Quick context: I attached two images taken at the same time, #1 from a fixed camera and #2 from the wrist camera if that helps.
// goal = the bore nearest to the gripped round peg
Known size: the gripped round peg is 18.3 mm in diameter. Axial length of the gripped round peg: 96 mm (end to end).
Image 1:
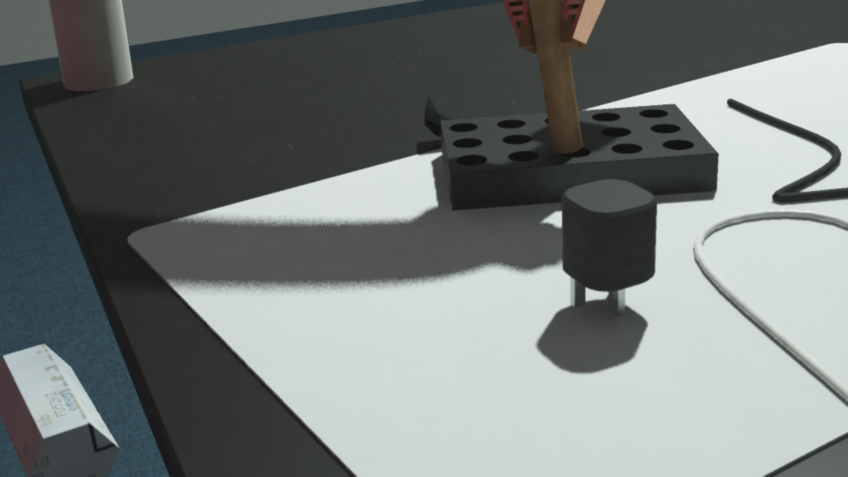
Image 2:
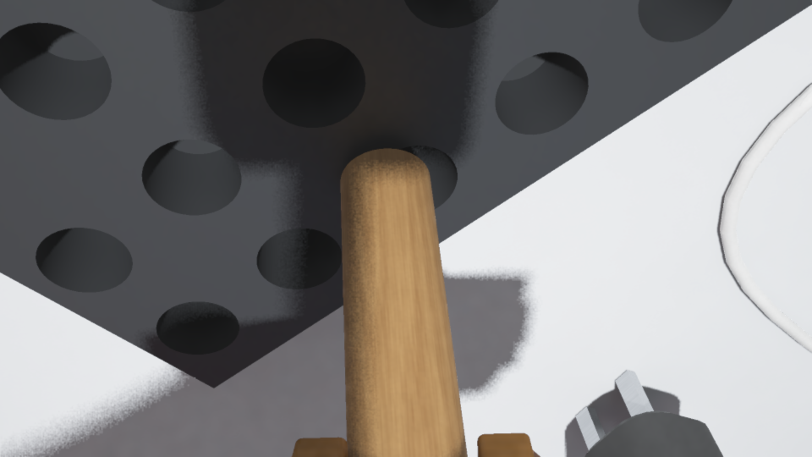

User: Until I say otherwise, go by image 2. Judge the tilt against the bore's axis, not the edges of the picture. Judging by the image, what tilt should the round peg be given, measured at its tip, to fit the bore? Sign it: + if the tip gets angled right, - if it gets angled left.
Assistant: -6°
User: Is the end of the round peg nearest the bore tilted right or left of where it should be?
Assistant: right
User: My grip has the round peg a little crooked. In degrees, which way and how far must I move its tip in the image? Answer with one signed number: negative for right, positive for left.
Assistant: 6°
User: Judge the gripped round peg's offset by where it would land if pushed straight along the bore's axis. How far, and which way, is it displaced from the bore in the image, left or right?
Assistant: 5.6 mm left
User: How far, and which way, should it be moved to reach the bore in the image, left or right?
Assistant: 5.6 mm right
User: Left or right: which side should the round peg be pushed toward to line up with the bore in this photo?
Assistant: right
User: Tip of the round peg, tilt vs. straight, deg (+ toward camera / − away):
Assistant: 5°
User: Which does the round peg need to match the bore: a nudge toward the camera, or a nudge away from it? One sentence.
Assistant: It needs a nudge away from the camera.
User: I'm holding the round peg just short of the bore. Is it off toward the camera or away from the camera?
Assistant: It's off toward the camera.
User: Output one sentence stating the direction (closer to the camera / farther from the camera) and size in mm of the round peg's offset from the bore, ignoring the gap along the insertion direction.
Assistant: The round peg is 3.3 mm closer to the camera.
